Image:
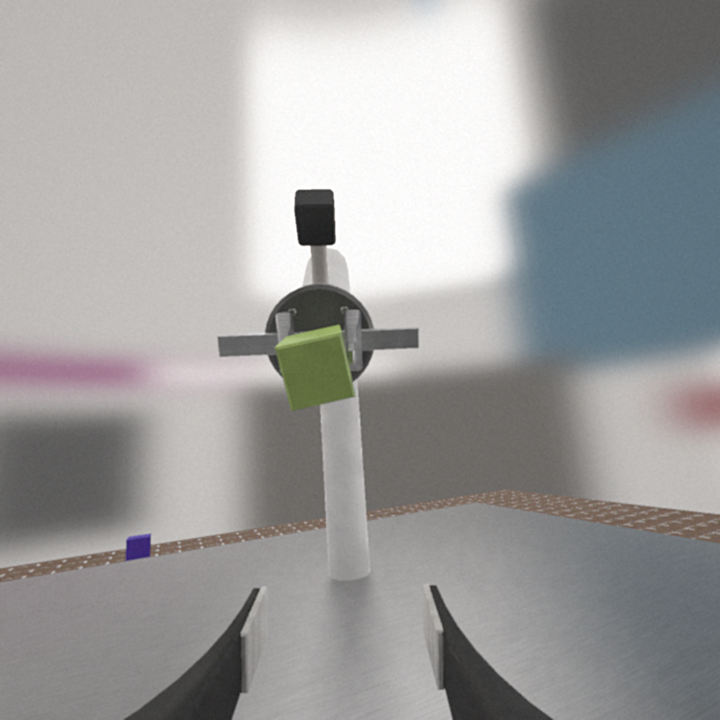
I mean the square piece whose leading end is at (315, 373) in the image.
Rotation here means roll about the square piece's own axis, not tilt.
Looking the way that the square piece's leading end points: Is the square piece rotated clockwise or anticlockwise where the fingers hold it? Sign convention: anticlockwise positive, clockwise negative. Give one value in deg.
-10

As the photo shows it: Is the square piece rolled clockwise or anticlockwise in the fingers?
anticlockwise

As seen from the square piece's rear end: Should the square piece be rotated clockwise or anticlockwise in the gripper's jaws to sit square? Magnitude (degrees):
anticlockwise, 10°

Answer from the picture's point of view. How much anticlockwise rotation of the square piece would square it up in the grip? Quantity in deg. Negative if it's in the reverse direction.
-10
